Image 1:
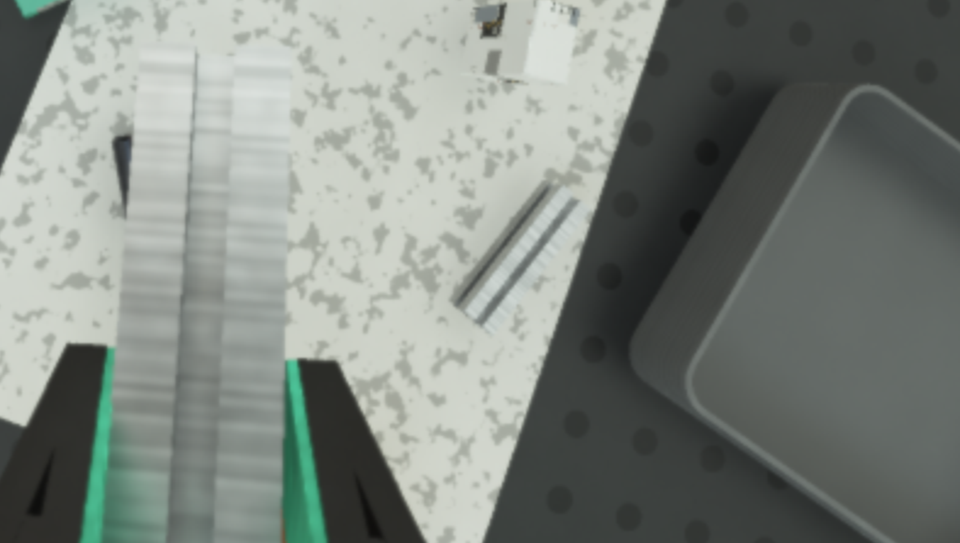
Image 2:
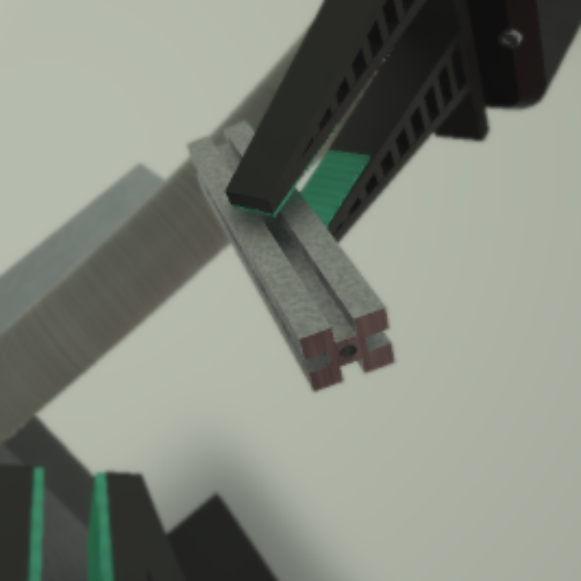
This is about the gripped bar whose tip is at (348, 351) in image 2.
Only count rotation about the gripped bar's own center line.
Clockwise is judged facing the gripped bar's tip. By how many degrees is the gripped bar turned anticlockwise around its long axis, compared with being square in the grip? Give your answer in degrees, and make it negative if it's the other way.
-6
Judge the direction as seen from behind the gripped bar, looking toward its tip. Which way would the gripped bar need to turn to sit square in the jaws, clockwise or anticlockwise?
Clockwise
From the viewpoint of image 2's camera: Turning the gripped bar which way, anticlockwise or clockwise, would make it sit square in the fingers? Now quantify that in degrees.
6 degrees anticlockwise
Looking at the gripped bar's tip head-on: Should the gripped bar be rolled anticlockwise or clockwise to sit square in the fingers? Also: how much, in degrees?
6 degrees anticlockwise
